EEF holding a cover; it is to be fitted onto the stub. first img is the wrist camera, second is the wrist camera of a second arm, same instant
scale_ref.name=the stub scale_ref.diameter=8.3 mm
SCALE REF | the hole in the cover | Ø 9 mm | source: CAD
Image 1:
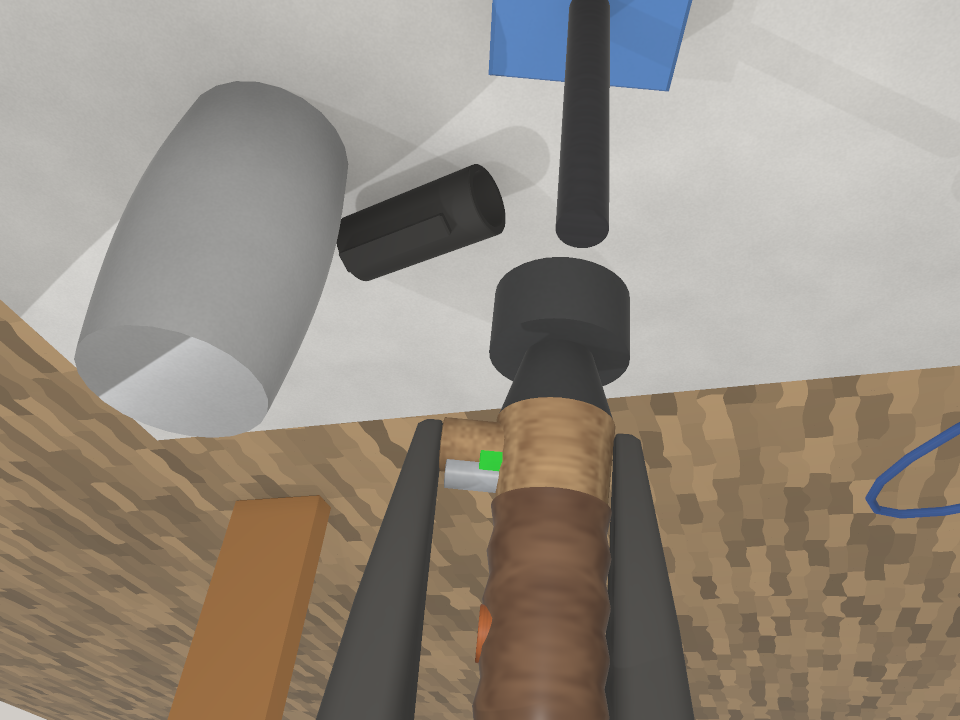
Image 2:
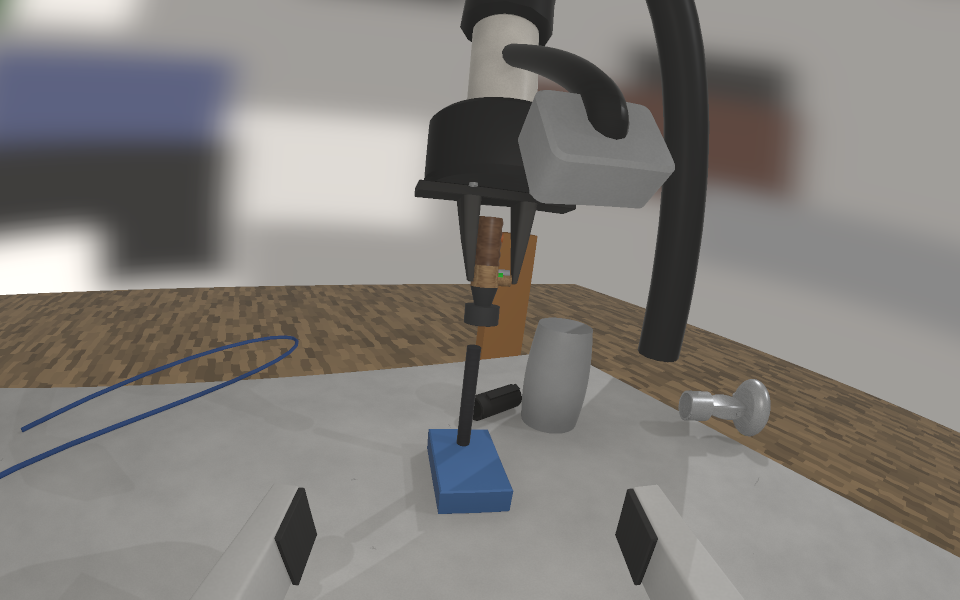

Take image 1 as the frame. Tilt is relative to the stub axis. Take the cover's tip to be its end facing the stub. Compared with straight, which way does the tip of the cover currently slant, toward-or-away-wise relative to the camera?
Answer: Toward the camera
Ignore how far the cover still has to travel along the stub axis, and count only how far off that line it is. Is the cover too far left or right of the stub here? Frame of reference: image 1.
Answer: left
